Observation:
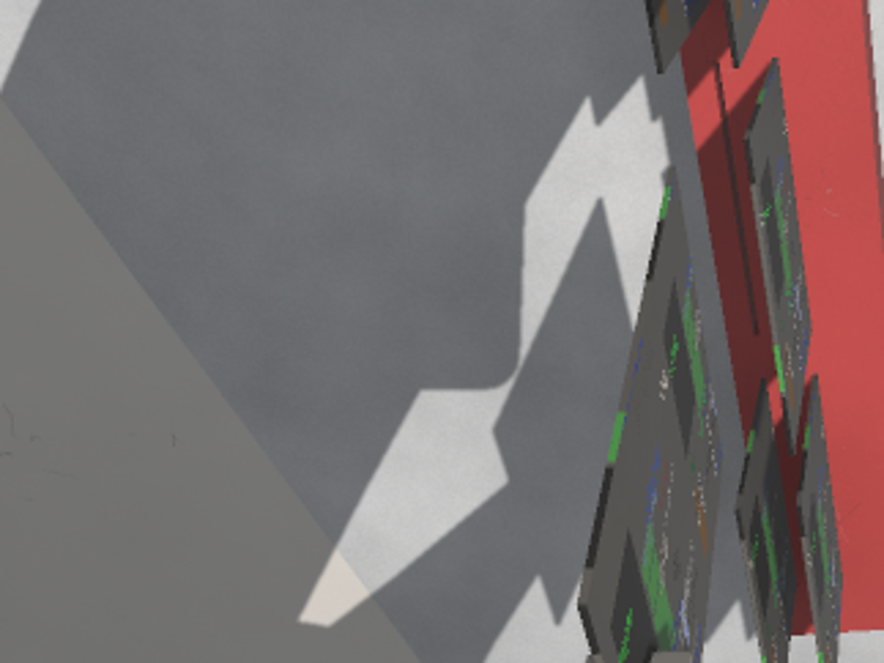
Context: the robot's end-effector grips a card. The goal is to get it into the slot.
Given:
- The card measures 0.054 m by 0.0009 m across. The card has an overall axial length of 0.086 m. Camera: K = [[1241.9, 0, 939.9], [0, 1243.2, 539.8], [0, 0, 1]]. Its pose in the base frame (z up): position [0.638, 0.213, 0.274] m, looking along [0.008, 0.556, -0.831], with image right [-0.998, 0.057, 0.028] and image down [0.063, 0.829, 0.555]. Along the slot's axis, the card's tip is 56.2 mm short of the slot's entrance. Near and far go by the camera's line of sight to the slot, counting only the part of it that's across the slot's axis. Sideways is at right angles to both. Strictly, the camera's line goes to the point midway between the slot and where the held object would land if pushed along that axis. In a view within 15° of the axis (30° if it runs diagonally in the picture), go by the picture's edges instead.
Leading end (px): (698, 326)
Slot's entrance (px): (737, 206)
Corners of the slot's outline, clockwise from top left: (712, 67), (719, 66), (759, 330), (753, 331)
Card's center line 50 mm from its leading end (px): (666, 546)
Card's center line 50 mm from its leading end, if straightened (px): (644, 493)
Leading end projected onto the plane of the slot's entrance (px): (737, 207)
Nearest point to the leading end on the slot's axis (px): (698, 326)

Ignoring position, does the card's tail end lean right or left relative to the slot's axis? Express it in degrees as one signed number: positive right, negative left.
+5

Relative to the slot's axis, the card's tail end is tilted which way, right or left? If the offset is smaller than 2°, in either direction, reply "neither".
Right

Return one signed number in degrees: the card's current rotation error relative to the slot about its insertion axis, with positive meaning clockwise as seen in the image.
3

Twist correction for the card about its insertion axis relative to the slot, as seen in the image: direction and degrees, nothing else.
counterclockwise 3°

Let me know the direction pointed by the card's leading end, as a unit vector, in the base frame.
[0.02, -0.17, -0.98]

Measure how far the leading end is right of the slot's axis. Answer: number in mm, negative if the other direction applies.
0.0

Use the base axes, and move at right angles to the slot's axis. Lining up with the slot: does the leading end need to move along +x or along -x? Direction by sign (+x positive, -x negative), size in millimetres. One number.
0.0

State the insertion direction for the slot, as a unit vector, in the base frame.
[0.00, 0.00, -1.00]

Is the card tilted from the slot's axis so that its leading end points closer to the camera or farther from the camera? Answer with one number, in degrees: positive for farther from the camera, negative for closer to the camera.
-8

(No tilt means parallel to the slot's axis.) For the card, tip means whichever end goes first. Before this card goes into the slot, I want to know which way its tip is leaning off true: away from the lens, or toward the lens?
Toward the lens
